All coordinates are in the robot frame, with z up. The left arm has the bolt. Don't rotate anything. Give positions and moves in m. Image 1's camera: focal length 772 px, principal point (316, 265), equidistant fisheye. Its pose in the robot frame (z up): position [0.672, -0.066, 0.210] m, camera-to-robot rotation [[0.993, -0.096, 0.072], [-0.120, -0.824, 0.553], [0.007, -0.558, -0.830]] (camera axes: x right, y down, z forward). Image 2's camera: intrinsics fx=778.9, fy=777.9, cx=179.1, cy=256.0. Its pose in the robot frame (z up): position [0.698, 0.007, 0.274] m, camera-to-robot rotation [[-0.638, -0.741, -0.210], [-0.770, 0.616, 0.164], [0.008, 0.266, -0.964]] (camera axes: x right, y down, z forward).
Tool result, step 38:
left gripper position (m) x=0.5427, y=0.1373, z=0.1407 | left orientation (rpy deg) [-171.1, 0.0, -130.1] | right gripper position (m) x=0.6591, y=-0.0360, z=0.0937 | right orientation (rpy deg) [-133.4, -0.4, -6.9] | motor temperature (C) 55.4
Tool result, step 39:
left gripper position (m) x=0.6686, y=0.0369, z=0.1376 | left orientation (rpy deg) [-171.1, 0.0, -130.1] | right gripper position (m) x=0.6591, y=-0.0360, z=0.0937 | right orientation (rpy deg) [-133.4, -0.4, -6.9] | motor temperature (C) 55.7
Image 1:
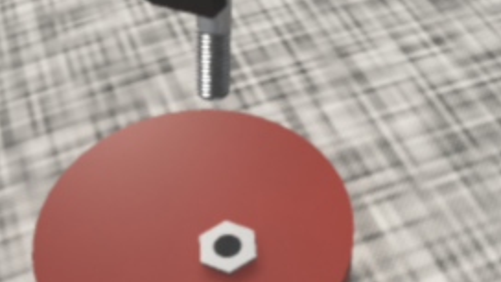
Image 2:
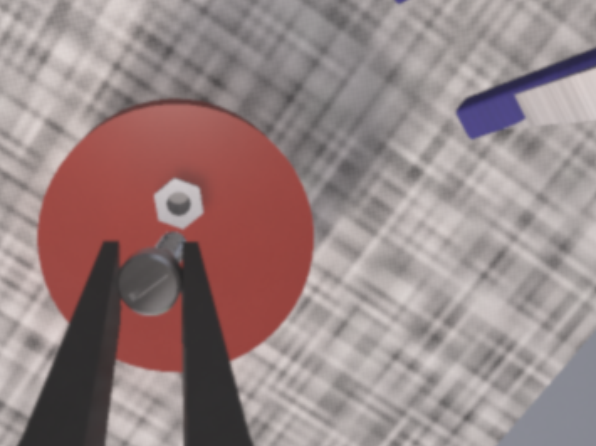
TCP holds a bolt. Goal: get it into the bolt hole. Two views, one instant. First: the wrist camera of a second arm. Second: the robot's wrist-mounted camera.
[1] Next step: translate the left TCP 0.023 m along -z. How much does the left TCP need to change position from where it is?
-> x=0.0000, y=0.0000, z=-0.0230
